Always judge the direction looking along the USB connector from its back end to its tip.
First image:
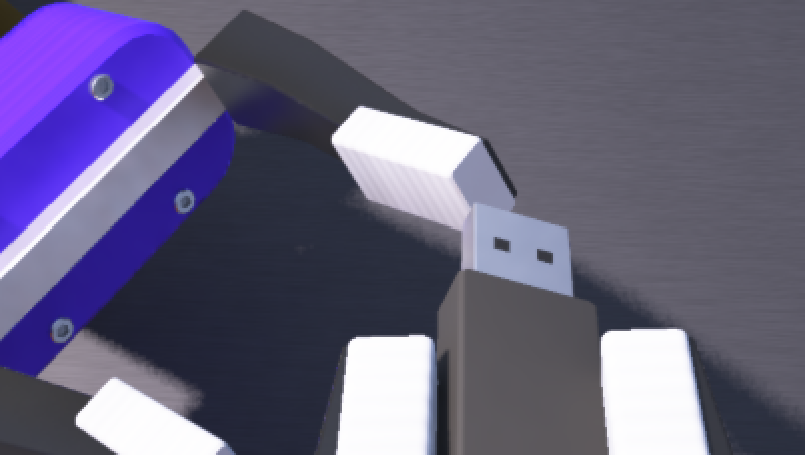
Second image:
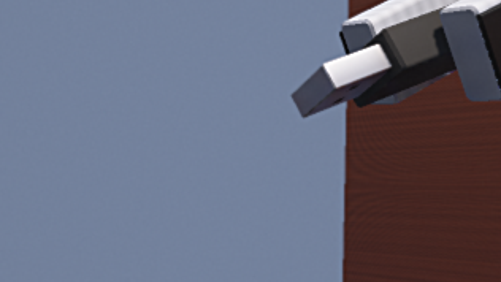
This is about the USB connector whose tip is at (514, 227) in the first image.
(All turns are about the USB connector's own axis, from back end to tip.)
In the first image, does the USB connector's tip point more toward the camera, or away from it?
Away
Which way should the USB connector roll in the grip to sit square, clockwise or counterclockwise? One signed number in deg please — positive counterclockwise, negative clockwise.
22.9
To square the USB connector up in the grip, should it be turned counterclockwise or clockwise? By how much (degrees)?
Counterclockwise, 22.9°
